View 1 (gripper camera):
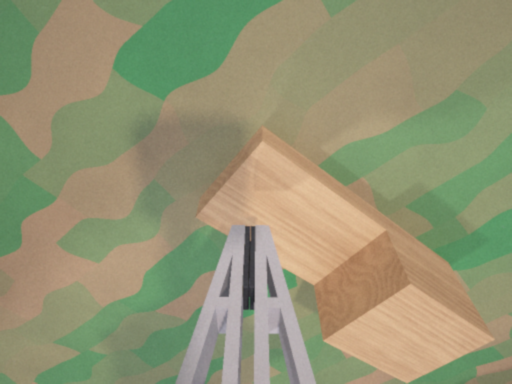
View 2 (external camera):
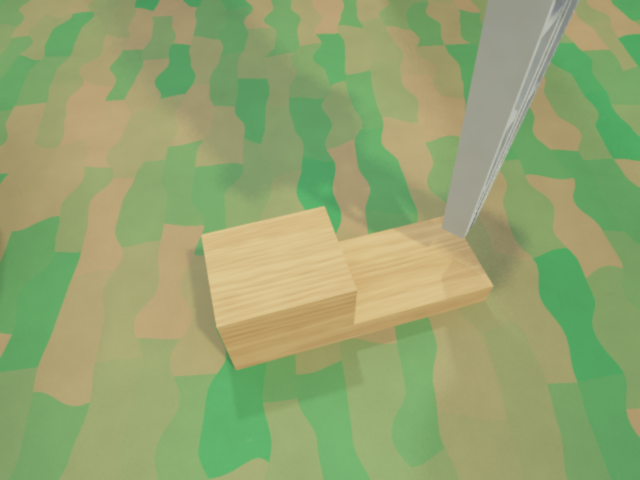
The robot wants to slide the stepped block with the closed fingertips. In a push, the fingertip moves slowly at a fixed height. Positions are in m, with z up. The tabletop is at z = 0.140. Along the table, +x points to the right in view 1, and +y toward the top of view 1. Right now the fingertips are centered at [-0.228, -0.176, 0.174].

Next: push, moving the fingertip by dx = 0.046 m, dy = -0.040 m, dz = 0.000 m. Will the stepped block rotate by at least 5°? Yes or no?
No

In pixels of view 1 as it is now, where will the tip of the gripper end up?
[371, 315]

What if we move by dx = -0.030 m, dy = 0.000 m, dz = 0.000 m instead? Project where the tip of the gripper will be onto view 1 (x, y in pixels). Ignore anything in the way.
[157, 236]

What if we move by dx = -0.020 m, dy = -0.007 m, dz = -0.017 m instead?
[197, 221]

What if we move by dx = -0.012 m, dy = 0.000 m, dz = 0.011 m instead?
[209, 261]

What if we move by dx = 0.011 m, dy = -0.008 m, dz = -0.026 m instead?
[279, 207]

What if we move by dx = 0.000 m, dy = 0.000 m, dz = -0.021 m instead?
[251, 198]

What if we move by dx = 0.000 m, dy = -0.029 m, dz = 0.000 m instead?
[251, 296]
